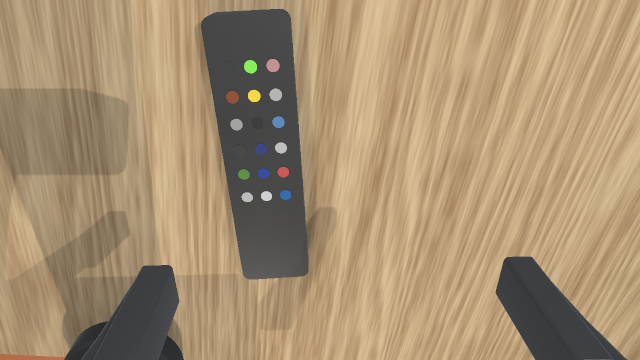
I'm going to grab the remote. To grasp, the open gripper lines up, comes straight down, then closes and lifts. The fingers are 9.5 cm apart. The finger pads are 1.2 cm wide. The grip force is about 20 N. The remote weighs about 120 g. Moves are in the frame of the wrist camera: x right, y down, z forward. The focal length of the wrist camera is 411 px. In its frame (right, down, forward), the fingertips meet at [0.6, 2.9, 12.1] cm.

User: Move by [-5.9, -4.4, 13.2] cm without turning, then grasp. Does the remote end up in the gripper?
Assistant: Yes

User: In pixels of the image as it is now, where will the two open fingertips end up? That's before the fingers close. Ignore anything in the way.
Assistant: [155, 158] and [311, 155]

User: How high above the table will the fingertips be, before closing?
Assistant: 1.0 cm

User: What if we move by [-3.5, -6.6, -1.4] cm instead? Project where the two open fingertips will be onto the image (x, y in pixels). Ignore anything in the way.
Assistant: [18, 41] and [388, 39]

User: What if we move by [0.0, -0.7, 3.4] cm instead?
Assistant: [208, 240] and [459, 235]

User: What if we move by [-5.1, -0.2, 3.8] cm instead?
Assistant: [78, 253] and [326, 247]

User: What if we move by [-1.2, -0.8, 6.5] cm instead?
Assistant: [200, 229] and [410, 224]

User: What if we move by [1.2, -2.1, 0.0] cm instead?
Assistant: [217, 211] and [538, 205]

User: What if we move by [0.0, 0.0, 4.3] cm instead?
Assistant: [214, 255] and [452, 250]
